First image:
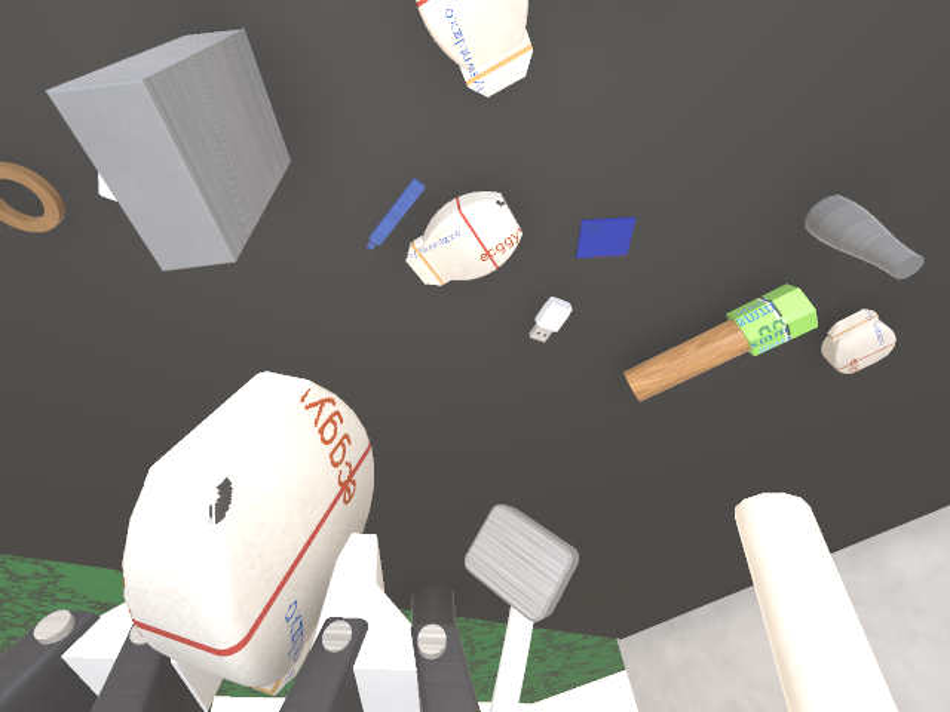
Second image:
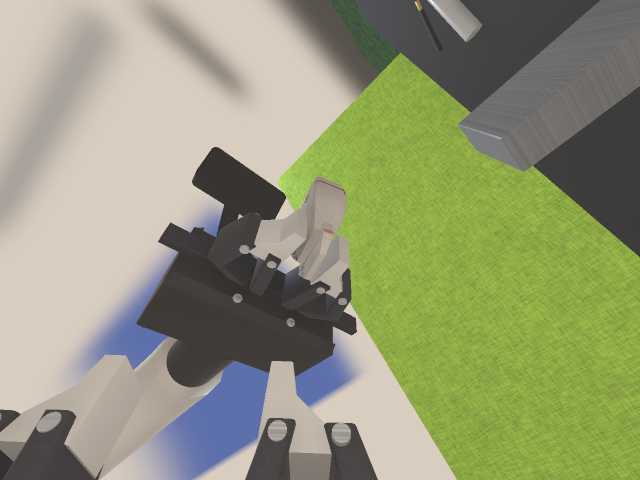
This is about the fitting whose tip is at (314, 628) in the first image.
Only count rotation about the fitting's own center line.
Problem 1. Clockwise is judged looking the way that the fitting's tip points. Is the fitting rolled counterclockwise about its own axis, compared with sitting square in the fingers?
No
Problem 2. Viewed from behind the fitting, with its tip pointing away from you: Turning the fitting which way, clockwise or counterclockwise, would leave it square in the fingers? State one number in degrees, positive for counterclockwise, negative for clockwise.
14
